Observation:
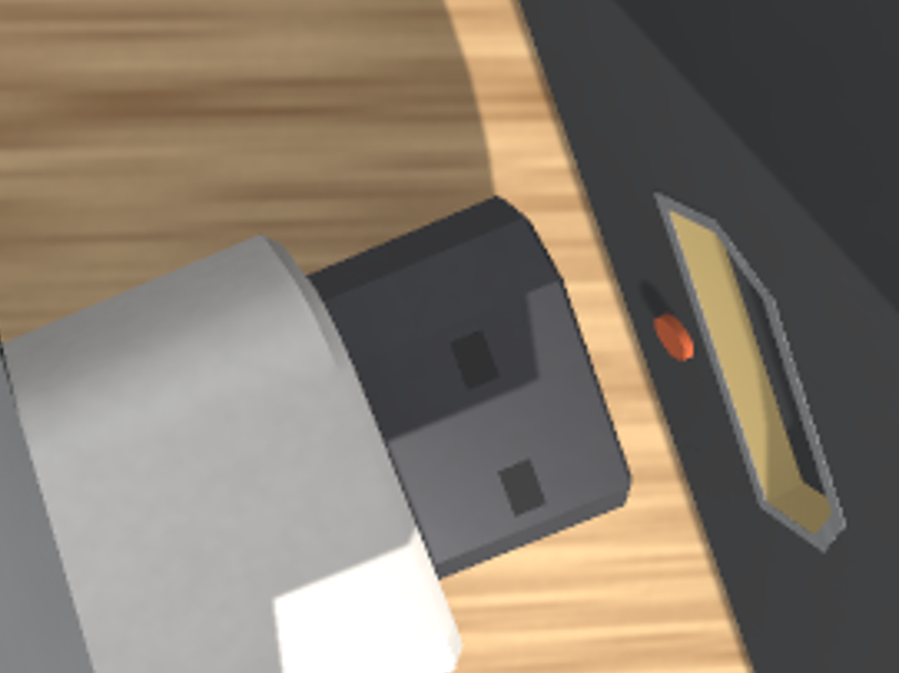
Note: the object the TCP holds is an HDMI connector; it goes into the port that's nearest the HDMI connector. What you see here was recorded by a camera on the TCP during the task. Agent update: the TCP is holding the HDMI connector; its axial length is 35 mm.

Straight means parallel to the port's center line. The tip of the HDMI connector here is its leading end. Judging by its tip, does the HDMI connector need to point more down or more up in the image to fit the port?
up

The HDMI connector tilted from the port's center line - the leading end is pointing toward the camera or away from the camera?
toward

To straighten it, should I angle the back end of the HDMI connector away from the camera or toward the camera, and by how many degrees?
Toward the camera, 5.2 degrees

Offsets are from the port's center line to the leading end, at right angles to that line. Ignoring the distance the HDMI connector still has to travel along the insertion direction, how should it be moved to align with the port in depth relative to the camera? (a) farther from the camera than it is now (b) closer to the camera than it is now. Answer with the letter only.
b

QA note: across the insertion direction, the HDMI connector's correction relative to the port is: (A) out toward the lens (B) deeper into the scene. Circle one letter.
A

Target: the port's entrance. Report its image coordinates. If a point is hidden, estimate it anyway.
(757, 382)

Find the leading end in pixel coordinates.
(576, 358)

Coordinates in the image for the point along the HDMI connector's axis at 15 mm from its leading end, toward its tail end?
(233, 499)

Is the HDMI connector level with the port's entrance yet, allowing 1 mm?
no

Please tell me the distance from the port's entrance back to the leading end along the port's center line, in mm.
5.3 mm

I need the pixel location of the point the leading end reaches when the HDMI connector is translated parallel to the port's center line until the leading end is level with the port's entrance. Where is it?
(691, 301)

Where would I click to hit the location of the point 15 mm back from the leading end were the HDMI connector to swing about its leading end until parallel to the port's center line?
(247, 522)

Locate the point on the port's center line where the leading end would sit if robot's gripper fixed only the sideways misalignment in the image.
(639, 442)

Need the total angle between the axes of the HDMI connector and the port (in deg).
6.7°
